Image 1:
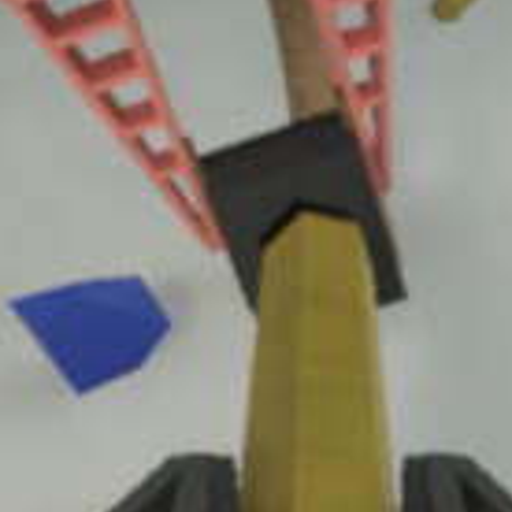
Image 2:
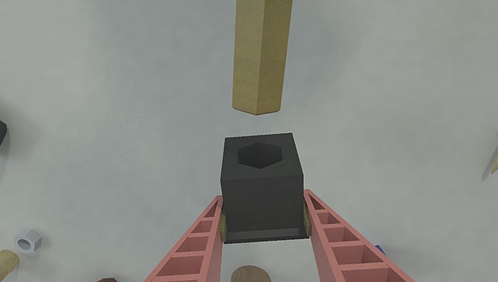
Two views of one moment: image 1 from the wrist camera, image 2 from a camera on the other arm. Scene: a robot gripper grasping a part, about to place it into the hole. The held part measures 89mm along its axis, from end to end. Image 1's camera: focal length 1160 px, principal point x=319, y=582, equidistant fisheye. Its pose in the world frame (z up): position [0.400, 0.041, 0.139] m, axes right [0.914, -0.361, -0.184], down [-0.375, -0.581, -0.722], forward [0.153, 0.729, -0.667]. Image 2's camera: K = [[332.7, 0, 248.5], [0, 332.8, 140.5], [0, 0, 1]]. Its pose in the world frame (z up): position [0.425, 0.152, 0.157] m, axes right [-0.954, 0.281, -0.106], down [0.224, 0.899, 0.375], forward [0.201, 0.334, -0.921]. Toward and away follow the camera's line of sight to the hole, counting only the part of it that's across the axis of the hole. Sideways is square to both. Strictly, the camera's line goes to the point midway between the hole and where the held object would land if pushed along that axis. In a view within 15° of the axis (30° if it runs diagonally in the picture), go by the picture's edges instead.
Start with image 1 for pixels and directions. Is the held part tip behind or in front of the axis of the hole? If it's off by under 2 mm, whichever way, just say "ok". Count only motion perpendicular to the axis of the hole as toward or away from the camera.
In front
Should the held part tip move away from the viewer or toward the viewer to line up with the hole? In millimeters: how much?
Away, 4 mm
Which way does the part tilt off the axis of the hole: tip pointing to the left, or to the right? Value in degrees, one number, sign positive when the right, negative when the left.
8.1
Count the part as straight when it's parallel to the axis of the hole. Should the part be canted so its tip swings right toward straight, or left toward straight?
Left
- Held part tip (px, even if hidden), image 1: x=319, y=260
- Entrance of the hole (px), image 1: x=311, y=249
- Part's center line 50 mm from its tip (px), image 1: x=319, y=455
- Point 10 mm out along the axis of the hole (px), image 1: x=320, y=270
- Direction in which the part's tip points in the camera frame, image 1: [0.00, -0.61, 0.79]
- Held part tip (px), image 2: x=255, y=106
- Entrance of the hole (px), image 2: x=259, y=154
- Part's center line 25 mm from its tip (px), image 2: x=263, y=7
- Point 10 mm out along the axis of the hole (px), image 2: x=257, y=124
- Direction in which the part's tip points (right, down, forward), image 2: [-0.06, 0.88, 0.47]
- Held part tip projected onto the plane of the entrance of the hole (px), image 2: x=260, y=161
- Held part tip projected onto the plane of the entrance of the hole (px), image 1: x=303, y=222
